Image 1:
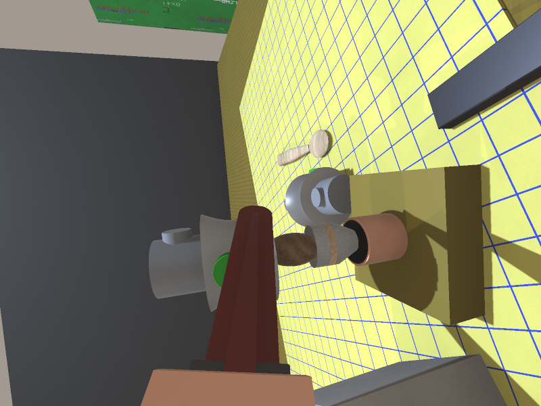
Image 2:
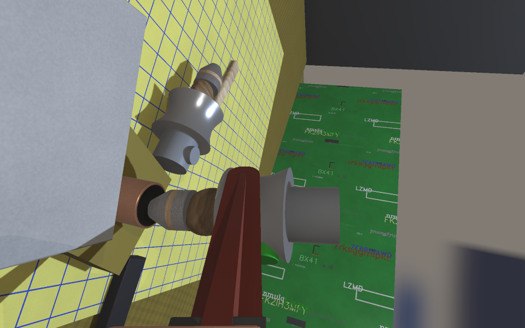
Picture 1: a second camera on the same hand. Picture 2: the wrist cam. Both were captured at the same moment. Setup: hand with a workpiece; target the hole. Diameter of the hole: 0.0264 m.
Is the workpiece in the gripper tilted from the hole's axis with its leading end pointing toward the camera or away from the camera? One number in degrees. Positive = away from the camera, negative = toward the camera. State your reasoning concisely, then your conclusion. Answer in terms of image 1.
If it were straight, the workpiece would be seen about 57° from end-on
It's seen about 66° from end-on
Its tail end leans 66 - 57 = 9° away from the camera, so its leading end points toward the camera
Answer: -9
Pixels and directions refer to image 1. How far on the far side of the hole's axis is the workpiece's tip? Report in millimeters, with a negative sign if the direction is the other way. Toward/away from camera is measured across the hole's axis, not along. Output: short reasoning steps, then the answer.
Image 1: leading end at [353, 240], hole at [353, 241]
Image 2: leading end at [153, 208], hole at [152, 205]
Let g be the gap along the axis, d the offset away from image 1's camera, and s the offset downward in image 1
s ≈ -1.0 mm
In image 1 it looks 0.0 mm out along the axis: 0.84 g + 0.55 d = 0.0
In image 2 it looks 2.0 mm across the axis (down is positive): -1.0 d - 0.09 s = 2.0
Solving: g = 1.3 mm, d = -1.9 mm
Answer: -1.9
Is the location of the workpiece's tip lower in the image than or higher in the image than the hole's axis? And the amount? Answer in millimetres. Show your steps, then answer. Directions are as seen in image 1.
Leading end at [353, 240], hole at [353, 241]
Gap along the axis ≈ 1.2 mm
Pushed straight in, it lands at [355, 239]
Its miss has a component of 1.7 px up in the image
Scale that way ≈ 1.7 px/mm
Offset = 1.7 / 1.7 = 1.0 mm
Answer: higher, 1.0 mm
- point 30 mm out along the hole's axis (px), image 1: [308, 248]
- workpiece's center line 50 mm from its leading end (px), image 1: [271, 252]
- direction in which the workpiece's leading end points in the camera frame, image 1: [0.98, -0.12, 0.16]
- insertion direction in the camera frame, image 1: [0.94, -0.09, 0.32]
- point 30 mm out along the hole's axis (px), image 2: [194, 214]
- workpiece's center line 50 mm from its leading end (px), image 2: [229, 211]
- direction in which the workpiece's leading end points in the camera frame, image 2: [-0.97, 0.00, 0.22]
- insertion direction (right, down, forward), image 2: [-0.95, -0.15, 0.29]
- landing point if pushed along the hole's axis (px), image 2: [152, 208]
